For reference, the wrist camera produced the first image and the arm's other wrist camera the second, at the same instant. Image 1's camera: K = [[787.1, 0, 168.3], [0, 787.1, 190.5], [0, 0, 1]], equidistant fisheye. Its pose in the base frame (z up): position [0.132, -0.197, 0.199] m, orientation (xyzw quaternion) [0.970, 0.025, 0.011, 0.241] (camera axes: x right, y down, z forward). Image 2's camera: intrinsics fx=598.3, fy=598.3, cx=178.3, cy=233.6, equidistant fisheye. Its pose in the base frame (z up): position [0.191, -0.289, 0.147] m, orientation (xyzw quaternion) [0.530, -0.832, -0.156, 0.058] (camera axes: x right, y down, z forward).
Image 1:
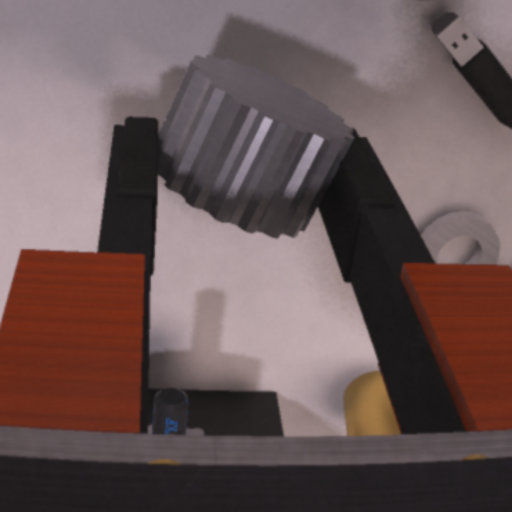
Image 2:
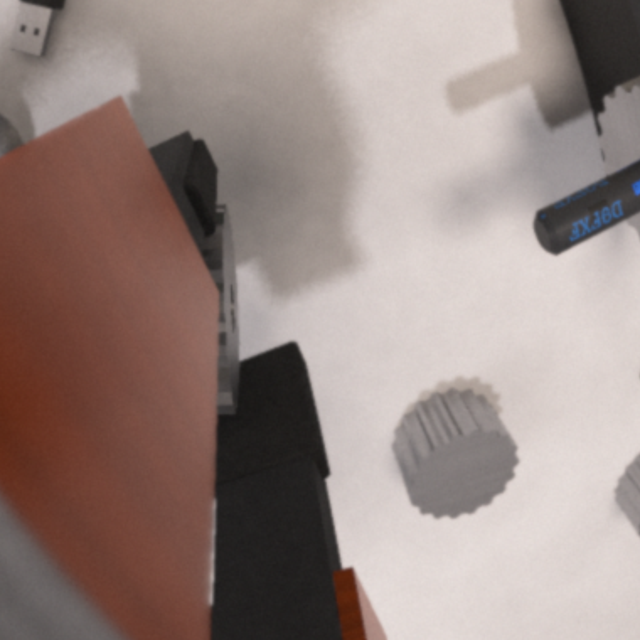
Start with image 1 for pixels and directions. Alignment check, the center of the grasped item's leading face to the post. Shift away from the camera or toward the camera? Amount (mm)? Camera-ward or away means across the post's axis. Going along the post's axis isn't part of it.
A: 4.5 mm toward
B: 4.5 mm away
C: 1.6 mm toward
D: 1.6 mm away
A

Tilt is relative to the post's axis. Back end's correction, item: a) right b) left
b

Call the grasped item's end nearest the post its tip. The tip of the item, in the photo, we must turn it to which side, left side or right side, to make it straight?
right

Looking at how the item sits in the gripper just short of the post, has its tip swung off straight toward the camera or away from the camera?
Its tip has swung 5° toward the camera.

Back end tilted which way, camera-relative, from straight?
Away from the camera.
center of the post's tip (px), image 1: (171, 396)
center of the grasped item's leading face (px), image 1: (228, 188)
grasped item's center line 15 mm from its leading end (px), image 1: (259, 125)
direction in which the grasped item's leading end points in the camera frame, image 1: [-0.38, 0.84, 0.38]
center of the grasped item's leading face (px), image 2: (232, 309)
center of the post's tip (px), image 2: (541, 235)
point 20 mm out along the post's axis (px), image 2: (441, 282)
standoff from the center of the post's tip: 54.5 mm
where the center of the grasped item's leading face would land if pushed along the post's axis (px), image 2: (520, 183)
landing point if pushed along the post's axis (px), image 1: (207, 387)
